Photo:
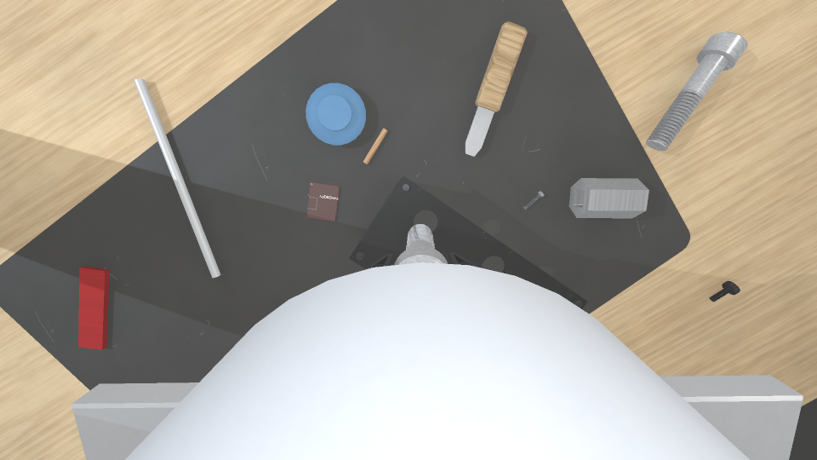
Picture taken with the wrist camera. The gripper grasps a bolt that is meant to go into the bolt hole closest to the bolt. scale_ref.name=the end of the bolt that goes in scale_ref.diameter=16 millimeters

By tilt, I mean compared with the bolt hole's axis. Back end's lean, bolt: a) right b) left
b

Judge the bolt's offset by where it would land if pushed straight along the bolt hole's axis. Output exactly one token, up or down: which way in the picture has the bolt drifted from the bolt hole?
down

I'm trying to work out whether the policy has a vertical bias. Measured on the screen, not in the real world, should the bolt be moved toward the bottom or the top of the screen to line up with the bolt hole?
Top

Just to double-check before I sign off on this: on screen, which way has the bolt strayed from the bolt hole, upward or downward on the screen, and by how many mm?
Downward, 7 mm

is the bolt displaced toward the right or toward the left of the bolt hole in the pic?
toward the left
